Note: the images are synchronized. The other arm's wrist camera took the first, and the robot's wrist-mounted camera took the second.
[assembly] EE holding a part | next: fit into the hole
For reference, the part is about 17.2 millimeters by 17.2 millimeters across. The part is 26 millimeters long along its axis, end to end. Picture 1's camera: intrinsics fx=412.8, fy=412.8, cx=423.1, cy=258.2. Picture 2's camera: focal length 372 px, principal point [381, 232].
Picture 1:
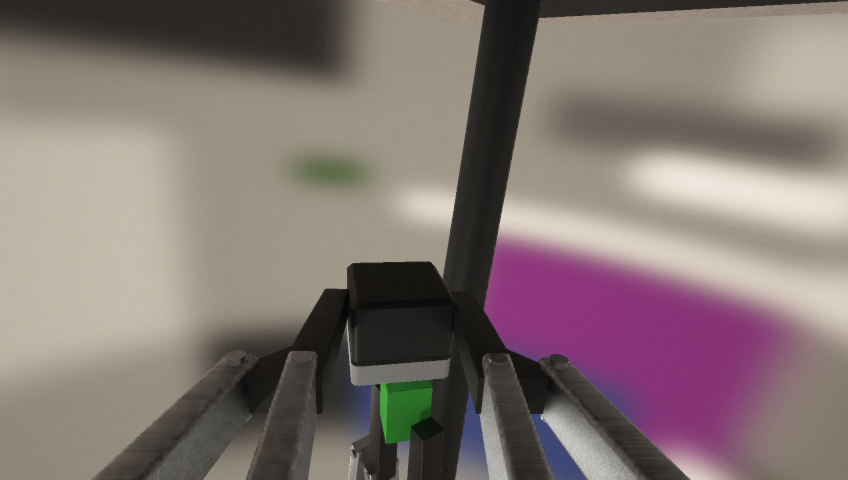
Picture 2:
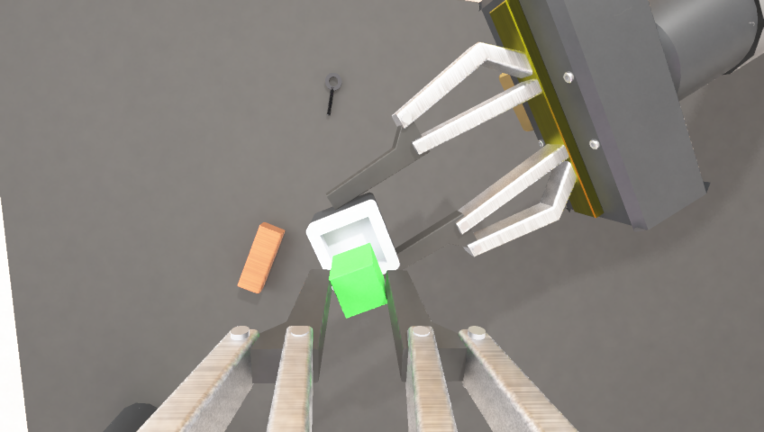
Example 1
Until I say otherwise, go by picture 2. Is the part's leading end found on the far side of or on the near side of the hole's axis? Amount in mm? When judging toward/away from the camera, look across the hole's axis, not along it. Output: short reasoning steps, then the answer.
Picture 2: leading end at [358, 266], hole at [354, 249]
Picture 1: leading end at [405, 374], hole at [394, 353]
Let g be the gap along the axis, d the offset away from picture 2's camera, and s the offset to the right in picture 2
s ≈ 2.0 mm
In picture 2 it looks 7.5 mm out along the axis: 0.32 g + 0.95 d - 0.02 s = 7.5
In picture 1 it looks 8.1 mm out along the axis: 0.81 g - 0.31 d + 0.49 s = 8.1
Solving: g = 10.5 mm, d = 4.4 mm
=> far side, 4.4 mm
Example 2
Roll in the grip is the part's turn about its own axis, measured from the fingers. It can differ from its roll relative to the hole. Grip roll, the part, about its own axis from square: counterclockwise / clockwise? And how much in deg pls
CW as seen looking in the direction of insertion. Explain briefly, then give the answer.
Across its leading end, its midline runs from [340, 272] to [377, 259]
Square in the fingers, that would run from [338, 265] to [378, 266]
So it's rolled about 22° counterclockwise
=> counterclockwise, 22 deg
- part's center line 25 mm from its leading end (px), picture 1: [403, 423]
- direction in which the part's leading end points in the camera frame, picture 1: [0.06, -0.92, -0.39]
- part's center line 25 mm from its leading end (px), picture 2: [359, 290]
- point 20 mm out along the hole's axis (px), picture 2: [353, 264]
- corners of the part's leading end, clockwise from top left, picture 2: [332, 255], [370, 242], [383, 276], [347, 289]
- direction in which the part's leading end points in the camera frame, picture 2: [-0.07, -0.28, 0.96]
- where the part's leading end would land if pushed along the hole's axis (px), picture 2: [358, 258]
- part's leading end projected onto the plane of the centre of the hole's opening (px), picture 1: [407, 352]
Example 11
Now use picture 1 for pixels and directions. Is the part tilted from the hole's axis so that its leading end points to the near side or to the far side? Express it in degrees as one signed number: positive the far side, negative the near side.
0
